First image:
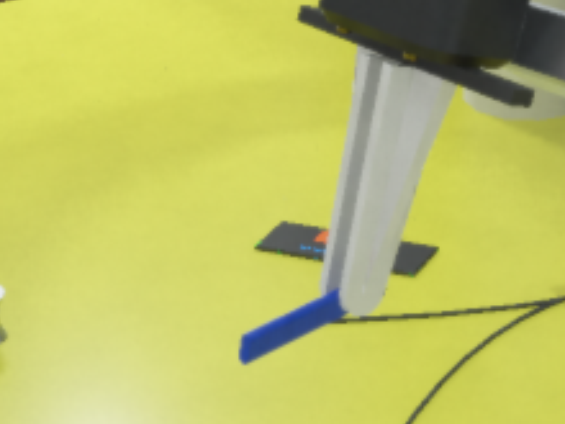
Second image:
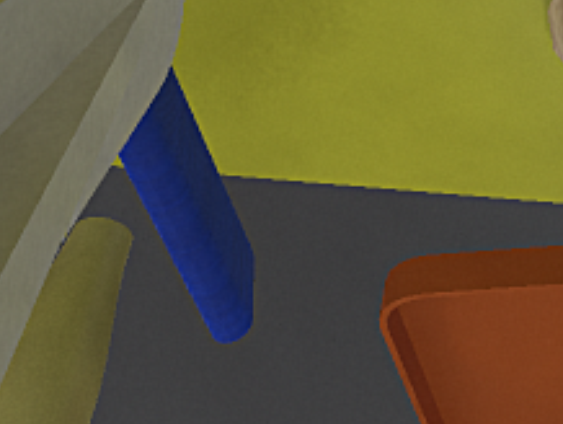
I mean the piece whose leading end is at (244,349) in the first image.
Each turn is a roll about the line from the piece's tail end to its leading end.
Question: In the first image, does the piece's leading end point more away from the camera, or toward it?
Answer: toward
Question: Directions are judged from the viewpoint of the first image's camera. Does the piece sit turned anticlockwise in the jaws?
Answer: no
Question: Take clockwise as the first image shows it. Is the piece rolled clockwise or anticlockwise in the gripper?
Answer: clockwise
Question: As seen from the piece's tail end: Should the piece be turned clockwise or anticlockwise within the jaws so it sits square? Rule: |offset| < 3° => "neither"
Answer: clockwise
